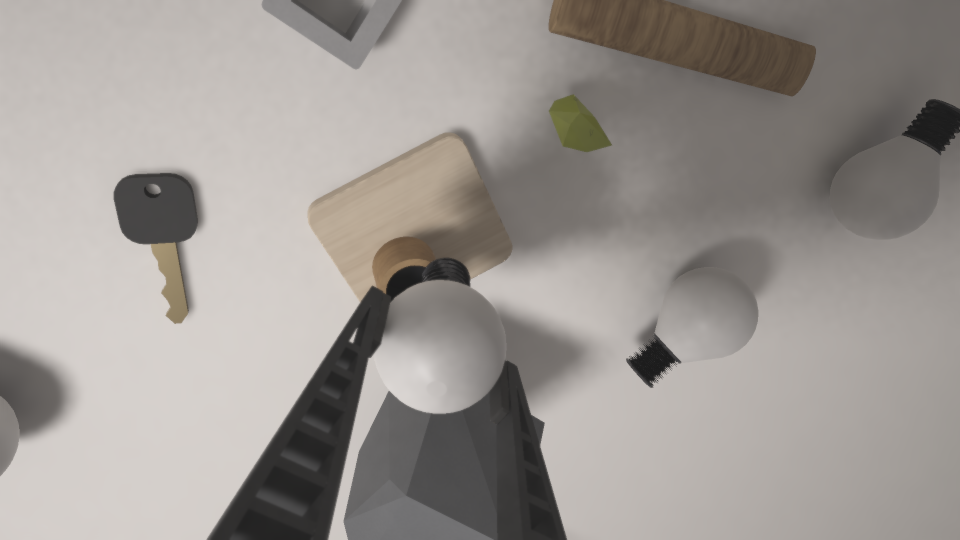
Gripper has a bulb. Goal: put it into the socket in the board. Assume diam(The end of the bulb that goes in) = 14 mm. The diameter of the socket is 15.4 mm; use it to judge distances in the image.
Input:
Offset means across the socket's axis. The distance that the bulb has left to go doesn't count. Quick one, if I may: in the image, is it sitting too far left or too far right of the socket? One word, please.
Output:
right

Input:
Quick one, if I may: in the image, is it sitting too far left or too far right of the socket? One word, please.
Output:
right

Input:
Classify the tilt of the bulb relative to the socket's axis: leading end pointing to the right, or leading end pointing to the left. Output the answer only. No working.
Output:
right

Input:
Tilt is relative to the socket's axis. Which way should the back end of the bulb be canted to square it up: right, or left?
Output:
It should be canted right.

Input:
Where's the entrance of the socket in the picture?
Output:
[413, 289]

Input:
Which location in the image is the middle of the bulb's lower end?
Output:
[446, 277]

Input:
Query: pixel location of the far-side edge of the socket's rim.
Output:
[422, 310]

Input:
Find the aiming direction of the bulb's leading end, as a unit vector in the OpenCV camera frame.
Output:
[0.00, -0.50, 0.87]

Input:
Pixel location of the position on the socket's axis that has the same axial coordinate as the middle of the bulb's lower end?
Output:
[414, 292]

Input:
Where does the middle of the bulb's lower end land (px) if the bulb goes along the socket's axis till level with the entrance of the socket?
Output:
[444, 274]
